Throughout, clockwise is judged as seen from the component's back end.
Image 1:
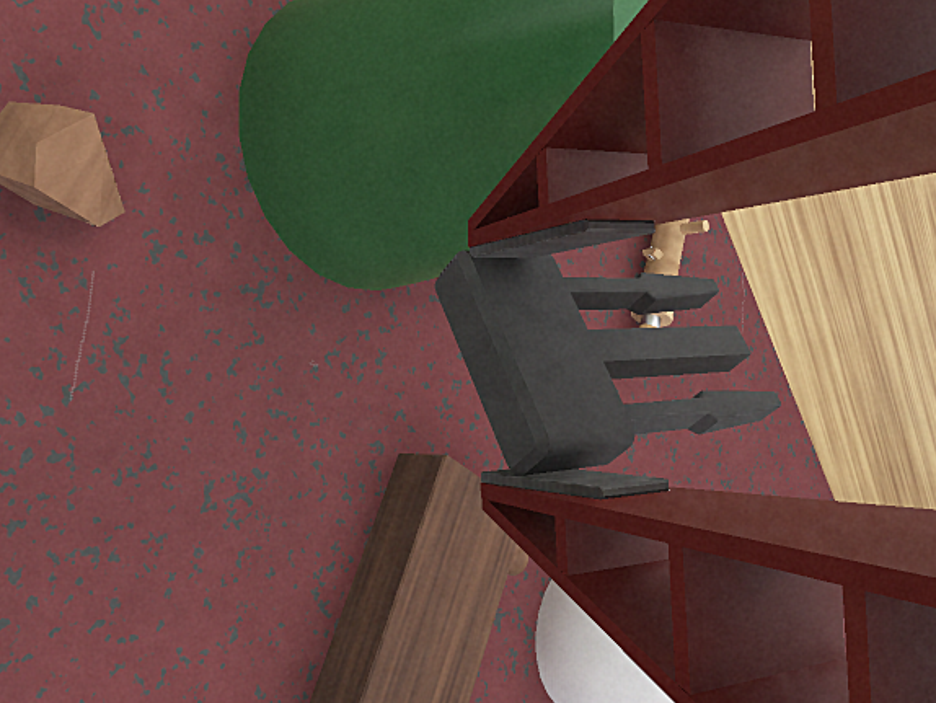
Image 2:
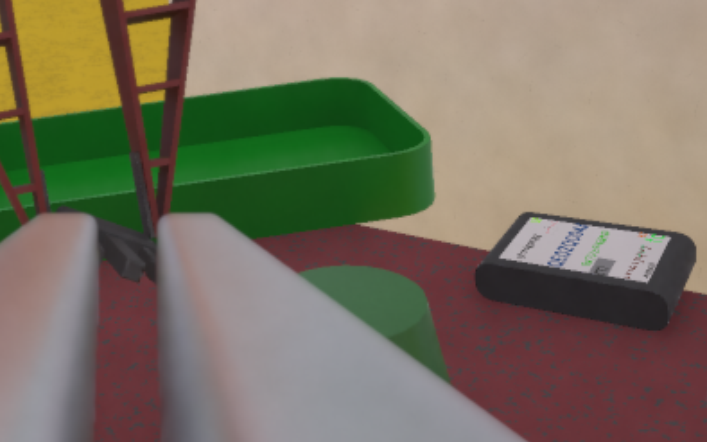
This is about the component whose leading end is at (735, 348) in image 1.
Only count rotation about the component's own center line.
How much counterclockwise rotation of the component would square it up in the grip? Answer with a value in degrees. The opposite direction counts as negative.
-30
